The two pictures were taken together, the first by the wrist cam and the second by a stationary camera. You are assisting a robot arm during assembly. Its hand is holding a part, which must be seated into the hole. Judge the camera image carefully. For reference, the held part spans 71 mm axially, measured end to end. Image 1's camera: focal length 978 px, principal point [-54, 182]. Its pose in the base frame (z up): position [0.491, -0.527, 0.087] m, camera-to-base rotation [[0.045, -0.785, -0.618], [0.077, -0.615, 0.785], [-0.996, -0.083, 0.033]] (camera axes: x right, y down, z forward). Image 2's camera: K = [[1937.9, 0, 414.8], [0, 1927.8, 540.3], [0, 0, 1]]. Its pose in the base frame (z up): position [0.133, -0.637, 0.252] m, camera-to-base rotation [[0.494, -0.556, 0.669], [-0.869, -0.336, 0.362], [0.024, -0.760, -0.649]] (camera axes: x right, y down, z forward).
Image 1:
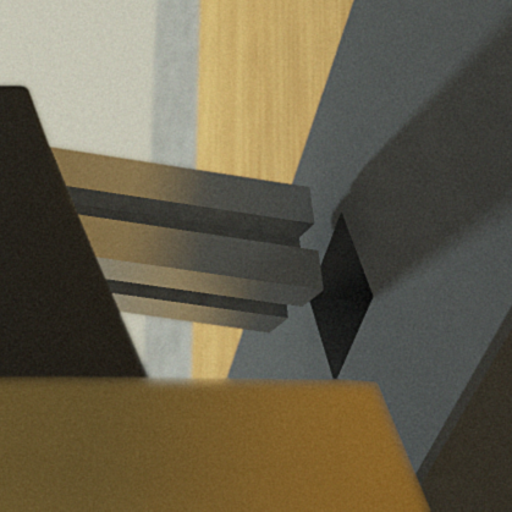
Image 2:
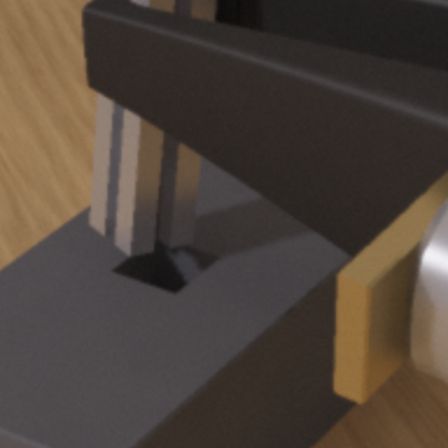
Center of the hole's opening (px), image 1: [338, 296]
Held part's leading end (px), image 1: [289, 261]
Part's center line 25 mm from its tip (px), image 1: [111, 235]
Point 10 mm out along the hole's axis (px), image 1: [261, 290]
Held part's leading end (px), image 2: [141, 233]
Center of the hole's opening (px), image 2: [166, 264]
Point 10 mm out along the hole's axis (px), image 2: [163, 221]
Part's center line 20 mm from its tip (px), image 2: [148, 142]
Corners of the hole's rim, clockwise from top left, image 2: [110, 271], [156, 235], [221, 257], [175, 294]
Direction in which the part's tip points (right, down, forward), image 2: [-0.15, 0.81, 0.57]
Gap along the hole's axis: 5 mm
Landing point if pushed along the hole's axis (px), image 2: [143, 255]
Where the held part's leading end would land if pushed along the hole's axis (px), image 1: [328, 264]
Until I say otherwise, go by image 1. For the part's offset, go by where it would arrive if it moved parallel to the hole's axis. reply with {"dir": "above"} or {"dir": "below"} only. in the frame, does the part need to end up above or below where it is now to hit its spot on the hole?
{"dir": "below"}
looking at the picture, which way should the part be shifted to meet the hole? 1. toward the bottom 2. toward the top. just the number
1
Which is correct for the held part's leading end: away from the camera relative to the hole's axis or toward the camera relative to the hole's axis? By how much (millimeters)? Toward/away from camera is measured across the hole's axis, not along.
Away, 4 mm
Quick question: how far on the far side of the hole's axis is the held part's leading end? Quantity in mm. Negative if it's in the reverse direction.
4
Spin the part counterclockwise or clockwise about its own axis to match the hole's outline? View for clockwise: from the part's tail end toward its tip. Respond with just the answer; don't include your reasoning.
Counterclockwise
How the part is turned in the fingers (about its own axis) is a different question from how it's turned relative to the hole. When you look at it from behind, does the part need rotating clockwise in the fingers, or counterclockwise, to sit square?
counterclockwise
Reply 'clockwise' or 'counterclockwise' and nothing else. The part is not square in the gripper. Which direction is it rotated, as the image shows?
clockwise
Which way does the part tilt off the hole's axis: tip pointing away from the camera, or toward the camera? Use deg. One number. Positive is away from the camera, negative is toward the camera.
8
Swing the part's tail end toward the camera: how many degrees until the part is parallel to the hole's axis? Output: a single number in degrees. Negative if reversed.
-8
